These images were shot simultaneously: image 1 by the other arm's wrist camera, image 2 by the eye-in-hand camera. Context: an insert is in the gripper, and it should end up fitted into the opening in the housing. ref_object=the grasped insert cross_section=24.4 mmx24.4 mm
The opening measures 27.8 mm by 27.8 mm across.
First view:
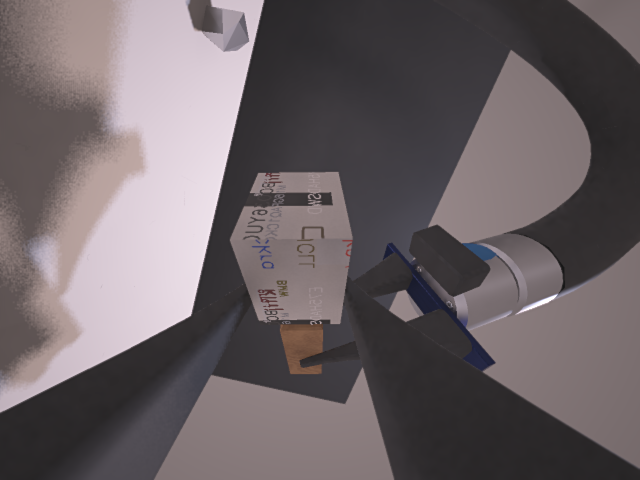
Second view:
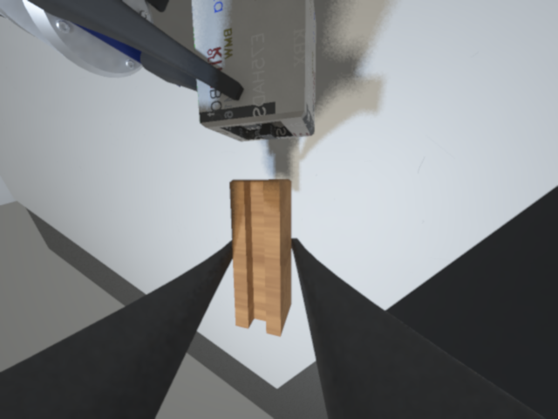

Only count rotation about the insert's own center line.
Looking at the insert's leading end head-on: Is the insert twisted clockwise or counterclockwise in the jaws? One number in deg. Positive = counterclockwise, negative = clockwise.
-16.9
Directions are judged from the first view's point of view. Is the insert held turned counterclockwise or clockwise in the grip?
clockwise
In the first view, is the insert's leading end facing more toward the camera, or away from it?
toward
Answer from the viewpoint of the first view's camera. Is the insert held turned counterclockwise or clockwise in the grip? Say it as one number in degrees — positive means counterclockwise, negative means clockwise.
-16.9
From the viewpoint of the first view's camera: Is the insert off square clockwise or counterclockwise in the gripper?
clockwise
